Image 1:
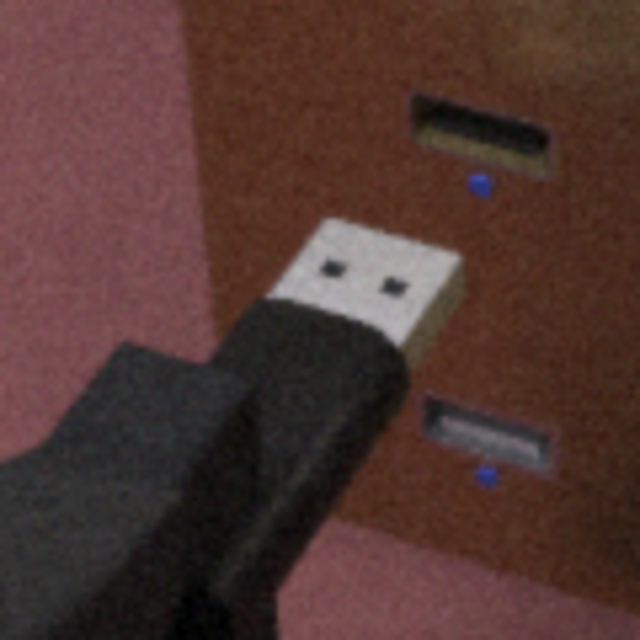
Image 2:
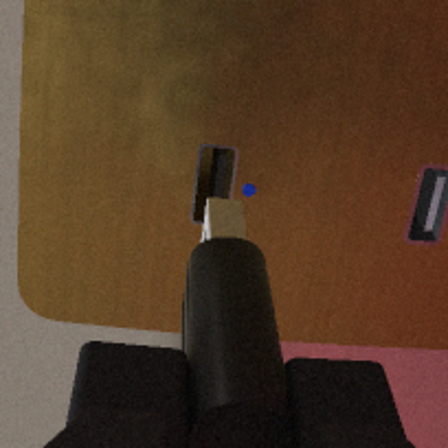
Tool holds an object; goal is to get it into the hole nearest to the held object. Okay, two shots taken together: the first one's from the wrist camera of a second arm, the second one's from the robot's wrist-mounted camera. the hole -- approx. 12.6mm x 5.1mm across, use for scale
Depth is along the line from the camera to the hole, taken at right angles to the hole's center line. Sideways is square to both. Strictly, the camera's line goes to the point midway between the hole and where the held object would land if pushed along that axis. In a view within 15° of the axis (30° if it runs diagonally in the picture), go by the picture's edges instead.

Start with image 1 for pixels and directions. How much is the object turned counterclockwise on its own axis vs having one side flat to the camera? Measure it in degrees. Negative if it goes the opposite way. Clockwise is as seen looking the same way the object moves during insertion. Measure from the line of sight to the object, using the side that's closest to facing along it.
28
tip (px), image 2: (218,238)
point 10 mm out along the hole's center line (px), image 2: (216,216)
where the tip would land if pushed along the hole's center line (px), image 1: (481,135)
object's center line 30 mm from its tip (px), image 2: (230,383)
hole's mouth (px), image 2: (213,186)
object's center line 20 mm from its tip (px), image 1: (281,416)
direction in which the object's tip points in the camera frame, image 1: [0.41, -0.65, 0.64]
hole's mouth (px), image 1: (480,134)
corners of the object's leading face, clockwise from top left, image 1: (327,214), (464,254), (465,296), (330,257)
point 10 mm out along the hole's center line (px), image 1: (429,206)
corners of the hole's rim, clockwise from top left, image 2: (201,146), (235,149), (225,224), (192,221)
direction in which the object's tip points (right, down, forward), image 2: [0.05, -0.39, 0.92]
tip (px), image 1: (396,255)
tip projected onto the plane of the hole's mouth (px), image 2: (214,185)
